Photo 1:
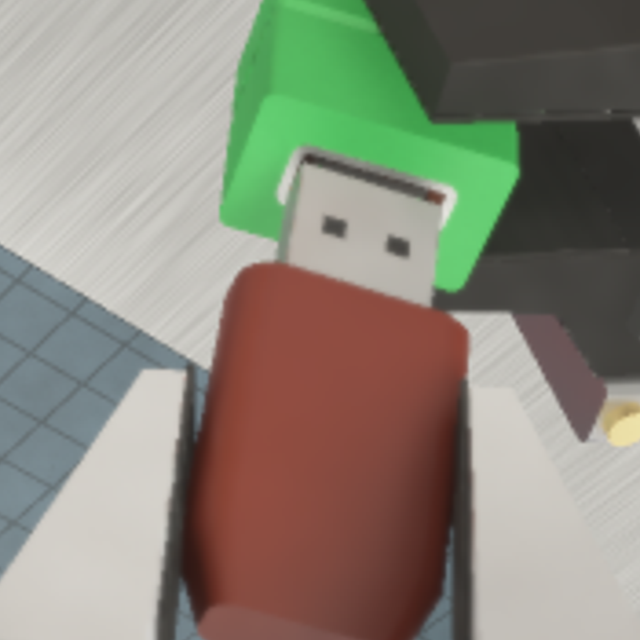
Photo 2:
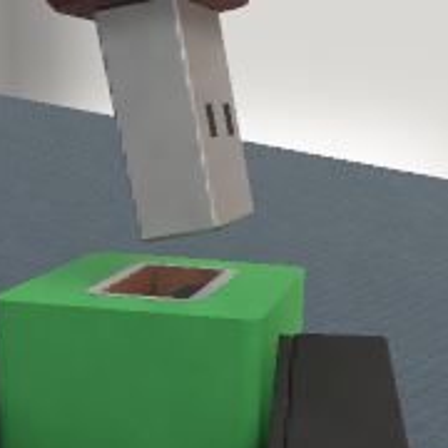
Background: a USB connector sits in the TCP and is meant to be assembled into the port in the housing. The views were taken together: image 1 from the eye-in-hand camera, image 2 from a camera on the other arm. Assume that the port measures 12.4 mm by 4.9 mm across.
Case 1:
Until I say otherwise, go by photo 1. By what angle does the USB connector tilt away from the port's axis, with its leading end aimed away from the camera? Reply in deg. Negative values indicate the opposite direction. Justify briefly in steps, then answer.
Leading end at [364, 199]
30 mm back along its center line: [318, 510]
If it were straight, that would be at [354, 456]
The difference has a component of 63.4 px away from the camera
At about 10.03 px/mm, that's 63.4 / 10.03 = 6.3 mm
Its back end leans asin(6.3 / 30) = 12° that way, so its leading end points toward the camera
Answer: -12
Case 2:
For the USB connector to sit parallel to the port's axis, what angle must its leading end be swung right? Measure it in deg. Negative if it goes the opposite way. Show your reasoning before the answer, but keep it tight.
Leading end at [364, 199]
30 mm back along its center line: [318, 510]
If it were straight, that would be at [354, 456]
The difference has a component of 34.9 px left
At about 14.06 px/mm, that's 34.9 / 14.06 = 2.5 mm
Its back end leans asin(2.5 / 30) = 5° that way, so its leading end points right
Answer: -5
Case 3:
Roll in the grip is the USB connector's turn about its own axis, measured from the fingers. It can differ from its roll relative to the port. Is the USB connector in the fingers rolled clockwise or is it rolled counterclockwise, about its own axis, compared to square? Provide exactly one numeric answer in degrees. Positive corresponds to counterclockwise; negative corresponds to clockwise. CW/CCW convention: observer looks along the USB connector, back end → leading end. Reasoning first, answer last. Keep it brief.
Across its leading end, its midline runs from [294, 177] to [434, 220]
Square in the fingers, that would run from [291, 190] to [439, 207]
So it's rolled about 17° clockwise
Answer: -17
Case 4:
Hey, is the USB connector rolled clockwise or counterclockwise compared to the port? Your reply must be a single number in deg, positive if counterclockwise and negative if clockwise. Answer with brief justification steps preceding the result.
Across its leading end, its midline runs from [294, 177] to [434, 220]
Matched to the port, that would run from [294, 177] to [435, 220]
So it's rolled about 1° clockwise
Answer: -1
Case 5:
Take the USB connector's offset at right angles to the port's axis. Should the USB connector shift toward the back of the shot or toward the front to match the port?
Toward the back
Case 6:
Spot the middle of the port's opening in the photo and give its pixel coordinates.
[366, 195]
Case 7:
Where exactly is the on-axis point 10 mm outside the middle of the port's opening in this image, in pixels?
[363, 271]
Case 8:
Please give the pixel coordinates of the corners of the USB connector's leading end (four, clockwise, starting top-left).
[303, 160], [444, 204], [424, 236], [286, 193]
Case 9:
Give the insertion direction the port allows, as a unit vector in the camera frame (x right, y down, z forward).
[0.09, -0.64, 0.77]
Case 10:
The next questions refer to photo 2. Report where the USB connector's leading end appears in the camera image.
[201, 228]
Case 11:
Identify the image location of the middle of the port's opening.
[167, 281]
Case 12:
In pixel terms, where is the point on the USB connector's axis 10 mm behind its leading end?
[166, 46]
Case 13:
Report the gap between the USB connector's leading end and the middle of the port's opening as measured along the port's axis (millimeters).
3.1 mm
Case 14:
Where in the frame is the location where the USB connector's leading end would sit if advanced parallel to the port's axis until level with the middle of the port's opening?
[200, 282]
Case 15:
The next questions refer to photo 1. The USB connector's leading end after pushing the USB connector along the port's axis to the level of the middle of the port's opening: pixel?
[365, 176]
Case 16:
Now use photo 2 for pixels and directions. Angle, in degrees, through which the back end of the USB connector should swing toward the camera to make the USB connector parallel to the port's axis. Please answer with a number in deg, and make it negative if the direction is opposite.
+3
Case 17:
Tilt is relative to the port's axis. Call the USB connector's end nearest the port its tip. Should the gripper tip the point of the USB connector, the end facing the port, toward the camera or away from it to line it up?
Away from it
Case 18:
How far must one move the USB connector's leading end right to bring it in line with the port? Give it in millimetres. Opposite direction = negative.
-1.9
